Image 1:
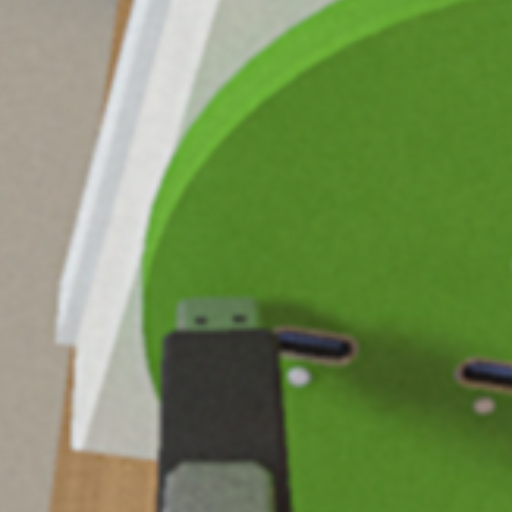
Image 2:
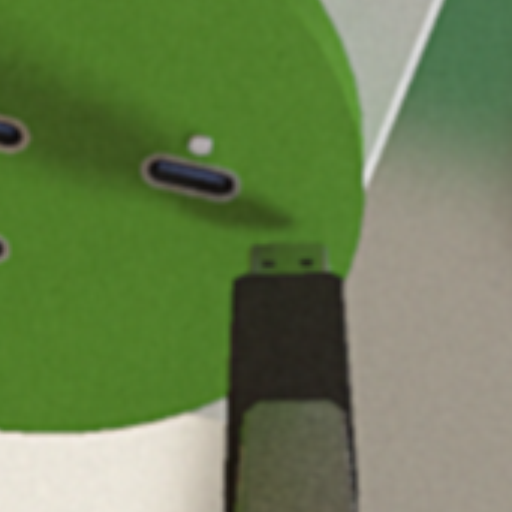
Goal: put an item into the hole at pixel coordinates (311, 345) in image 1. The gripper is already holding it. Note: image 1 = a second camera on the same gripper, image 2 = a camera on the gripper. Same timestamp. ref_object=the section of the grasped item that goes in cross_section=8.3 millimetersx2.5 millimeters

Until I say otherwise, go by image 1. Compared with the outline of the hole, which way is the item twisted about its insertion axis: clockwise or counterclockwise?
It's twisted counterclockwise.
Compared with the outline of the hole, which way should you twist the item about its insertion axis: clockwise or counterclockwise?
Twist it clockwise.
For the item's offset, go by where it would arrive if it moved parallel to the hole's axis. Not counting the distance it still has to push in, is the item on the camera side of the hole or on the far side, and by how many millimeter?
On the camera side, 8.9 mm.
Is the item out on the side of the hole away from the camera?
No
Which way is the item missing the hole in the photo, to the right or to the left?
It's missing it to the left.
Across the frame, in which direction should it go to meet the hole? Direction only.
right
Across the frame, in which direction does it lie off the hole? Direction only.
left
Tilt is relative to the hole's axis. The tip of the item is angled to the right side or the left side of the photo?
It is angled to the right side.
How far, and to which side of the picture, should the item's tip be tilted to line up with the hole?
3° to the left
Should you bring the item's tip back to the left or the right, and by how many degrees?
The left, 3°
